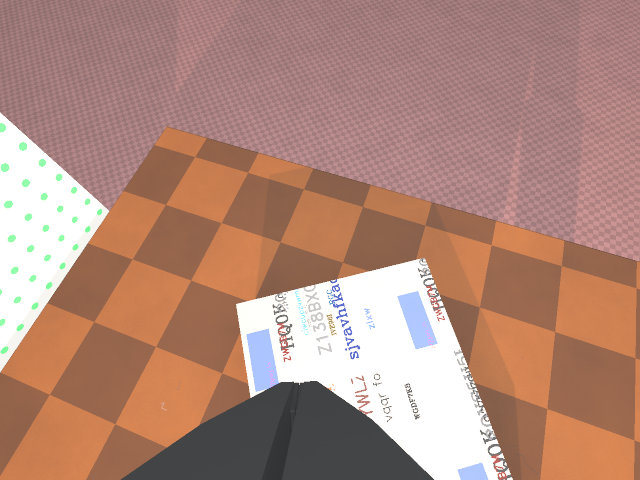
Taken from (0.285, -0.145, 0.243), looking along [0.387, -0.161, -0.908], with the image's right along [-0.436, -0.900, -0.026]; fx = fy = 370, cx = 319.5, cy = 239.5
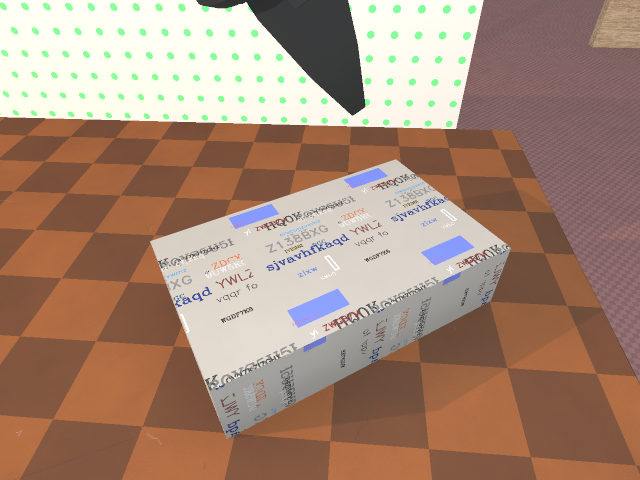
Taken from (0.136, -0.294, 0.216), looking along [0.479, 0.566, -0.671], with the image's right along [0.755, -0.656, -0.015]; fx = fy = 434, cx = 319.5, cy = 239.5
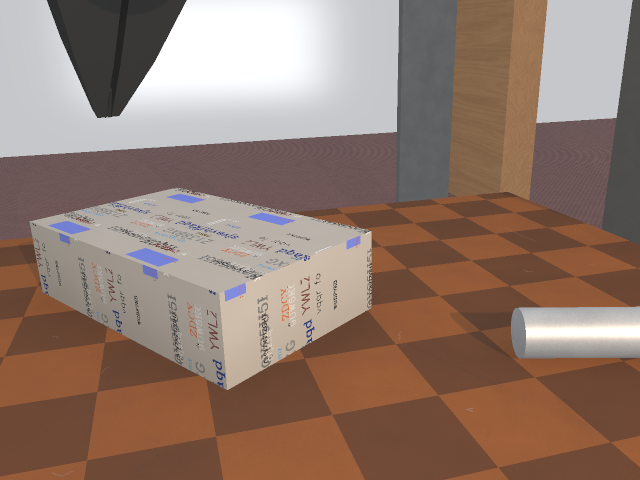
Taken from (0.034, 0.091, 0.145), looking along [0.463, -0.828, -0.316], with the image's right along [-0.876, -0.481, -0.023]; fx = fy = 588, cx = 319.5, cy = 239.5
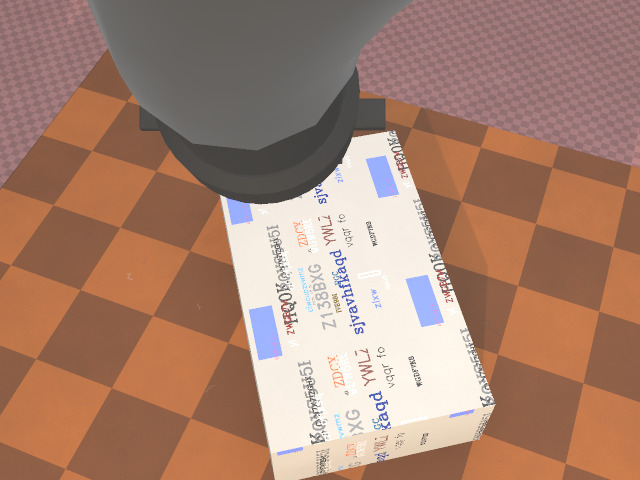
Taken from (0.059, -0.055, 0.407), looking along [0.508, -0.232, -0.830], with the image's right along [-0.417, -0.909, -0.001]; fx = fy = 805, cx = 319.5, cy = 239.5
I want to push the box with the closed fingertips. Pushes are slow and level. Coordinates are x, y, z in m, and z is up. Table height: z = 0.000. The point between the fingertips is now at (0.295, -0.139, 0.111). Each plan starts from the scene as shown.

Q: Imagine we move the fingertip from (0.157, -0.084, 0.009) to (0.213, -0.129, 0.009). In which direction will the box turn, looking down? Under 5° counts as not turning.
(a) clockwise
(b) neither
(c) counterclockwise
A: b

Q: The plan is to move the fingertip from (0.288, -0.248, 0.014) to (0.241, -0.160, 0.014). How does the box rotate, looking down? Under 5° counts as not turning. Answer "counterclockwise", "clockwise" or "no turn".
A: clockwise

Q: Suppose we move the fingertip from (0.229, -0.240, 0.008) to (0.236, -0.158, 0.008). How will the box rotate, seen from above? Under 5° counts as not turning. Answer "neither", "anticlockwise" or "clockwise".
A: clockwise

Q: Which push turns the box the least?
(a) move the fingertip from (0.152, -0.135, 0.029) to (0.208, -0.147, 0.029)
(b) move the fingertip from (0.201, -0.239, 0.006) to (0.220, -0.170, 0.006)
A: (a)

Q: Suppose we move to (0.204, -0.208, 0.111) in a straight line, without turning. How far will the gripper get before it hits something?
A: All the way

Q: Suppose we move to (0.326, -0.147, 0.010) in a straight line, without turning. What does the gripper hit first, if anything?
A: The box

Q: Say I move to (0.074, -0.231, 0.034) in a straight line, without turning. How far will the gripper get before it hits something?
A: All the way
